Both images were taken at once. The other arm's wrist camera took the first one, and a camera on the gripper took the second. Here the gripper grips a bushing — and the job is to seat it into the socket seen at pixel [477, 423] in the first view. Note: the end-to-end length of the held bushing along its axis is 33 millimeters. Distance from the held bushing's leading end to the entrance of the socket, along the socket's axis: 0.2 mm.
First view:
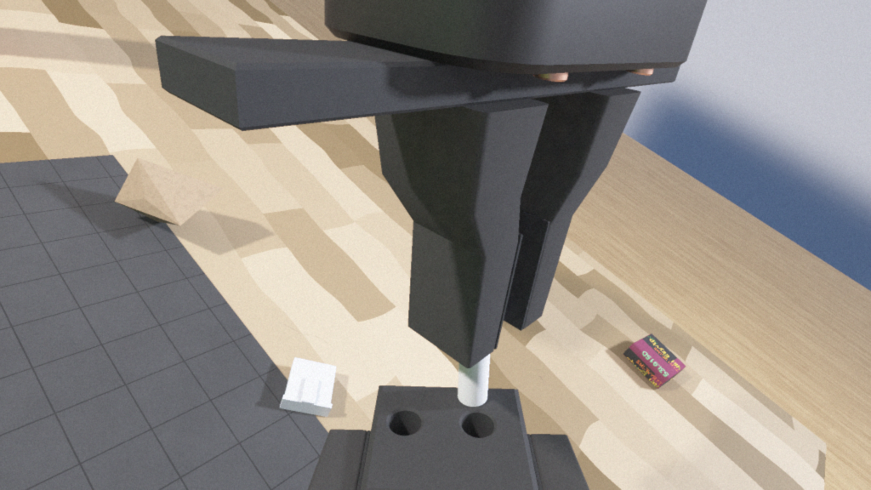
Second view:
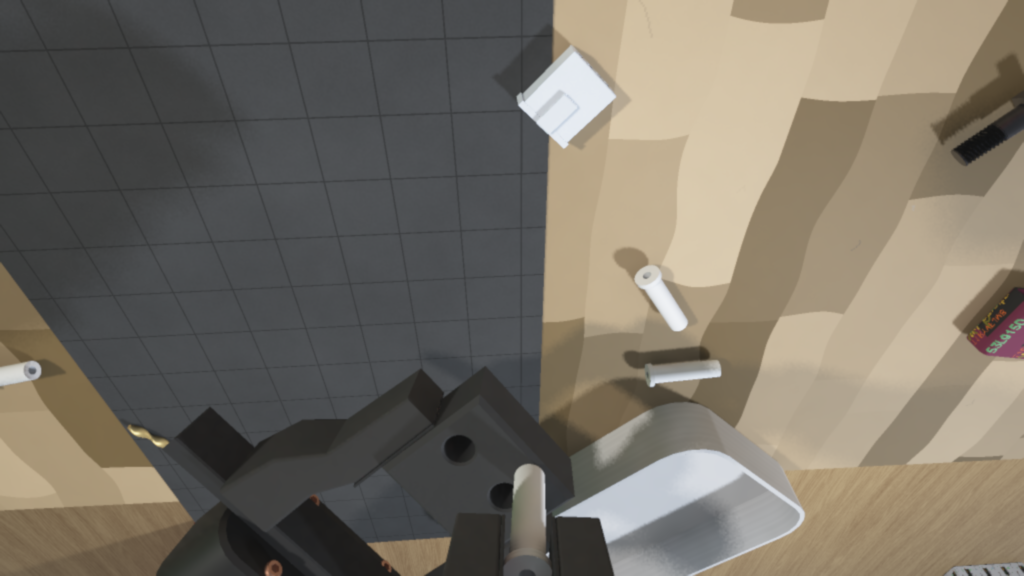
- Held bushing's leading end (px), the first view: [472, 395]
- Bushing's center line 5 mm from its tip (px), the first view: [473, 381]
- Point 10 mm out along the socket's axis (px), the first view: [480, 392]
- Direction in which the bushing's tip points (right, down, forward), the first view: [-0.01, 0.91, 0.41]
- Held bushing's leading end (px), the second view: [529, 477]
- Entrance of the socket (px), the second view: [504, 497]
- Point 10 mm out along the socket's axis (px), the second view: [502, 523]
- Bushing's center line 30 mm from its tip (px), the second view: [527, 564]
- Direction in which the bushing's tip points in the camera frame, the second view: [0.04, -0.27, 0.96]
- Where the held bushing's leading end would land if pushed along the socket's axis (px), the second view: [529, 476]
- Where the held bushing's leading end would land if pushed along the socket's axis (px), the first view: [472, 396]
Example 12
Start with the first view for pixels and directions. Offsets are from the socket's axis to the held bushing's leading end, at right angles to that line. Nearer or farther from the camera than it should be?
farther
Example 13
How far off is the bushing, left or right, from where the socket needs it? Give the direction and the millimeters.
2.0 mm left
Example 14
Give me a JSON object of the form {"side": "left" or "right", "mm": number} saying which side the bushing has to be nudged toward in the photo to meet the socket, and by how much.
{"side": "right", "mm": 2.0}
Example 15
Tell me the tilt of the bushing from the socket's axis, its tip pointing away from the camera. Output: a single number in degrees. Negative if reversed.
0
